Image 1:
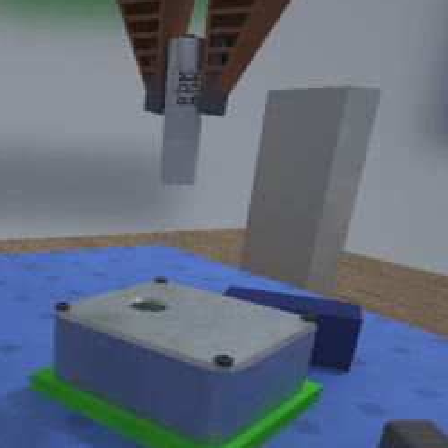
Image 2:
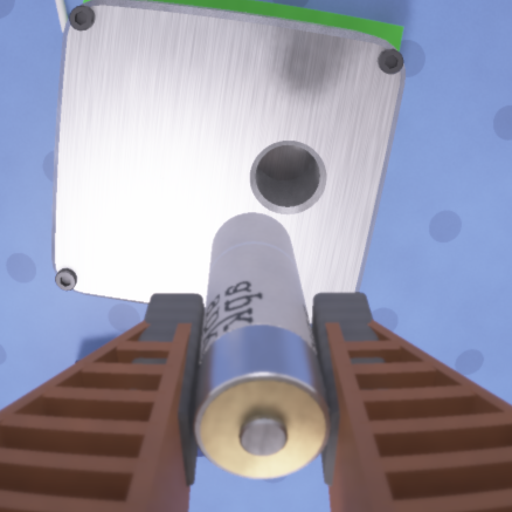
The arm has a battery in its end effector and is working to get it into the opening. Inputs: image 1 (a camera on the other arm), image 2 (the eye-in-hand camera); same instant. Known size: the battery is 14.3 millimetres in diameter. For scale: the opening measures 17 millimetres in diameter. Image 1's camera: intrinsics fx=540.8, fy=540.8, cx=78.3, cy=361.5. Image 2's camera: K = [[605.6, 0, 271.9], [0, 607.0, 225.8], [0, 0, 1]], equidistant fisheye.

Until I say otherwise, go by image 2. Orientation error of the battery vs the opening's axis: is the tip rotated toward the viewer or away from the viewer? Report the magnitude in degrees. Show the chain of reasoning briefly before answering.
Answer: Tip at (251, 249)
50 mm back along its center line: (263, 432)
If it were straight, that would be at (247, 440)
The difference has a component of 6.8 px toward the viewer
At about 7.27 px/mm, that's 6.8 / 7.27 = 0.9 mm
Its rear end leans asin(0.9 / 50) = 1° that way, so its tip points away from the viewer
Answer: away, 1 degree

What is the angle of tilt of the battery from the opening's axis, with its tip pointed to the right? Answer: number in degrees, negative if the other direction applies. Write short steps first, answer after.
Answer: Tip at (251, 249)
50 mm back along its center line: (263, 432)
If it were straight, that would be at (247, 440)
The difference has a component of 16.1 px to the right
At about 9.72 px/mm, that's 16.1 / 9.72 = 1.7 mm
Its rear end leans asin(1.7 / 50) = 2° that way, so its tip points to the left
Answer: -2

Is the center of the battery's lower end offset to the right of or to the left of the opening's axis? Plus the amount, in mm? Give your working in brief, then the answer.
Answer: Tip at (251, 249), opening at (288, 178)
Gap along the axis ≈ 53.1 mm
Pushed straight in, it lands at (253, 168)
Its miss has a component of 33.6 px to the left
Scale that way ≈ 3.86 px/mm
Offset = 33.6 / 3.86 = 8.7 mm
Answer: left, 8.7 mm

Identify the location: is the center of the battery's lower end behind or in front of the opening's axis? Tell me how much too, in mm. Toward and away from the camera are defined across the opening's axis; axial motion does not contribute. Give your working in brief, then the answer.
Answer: Image 2: tip at (251, 249), opening at (288, 178)
Image 1: tip at (177, 183), opening at (148, 304)
Let g be the gap along the axis, d the offset away from image 2's camera, and s the offset to the right in image 2
s ≈ -8.7 mm
In image 2 it looks 11.3 mm out along the axis: 0.29 g + 0.95 d + 0.09 s = 11.3
In image 1 it looks 49.0 mm out along the axis: 0.96 g + 0.27 d + 0.11 s = 49.0
Solving: g = 53.0 mm, d = -3.5 mm
Answer: in front, 3.5 mm
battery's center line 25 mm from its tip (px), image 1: (182, 114)
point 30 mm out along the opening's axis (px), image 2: (294, 218)
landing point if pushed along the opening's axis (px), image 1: (163, 309)
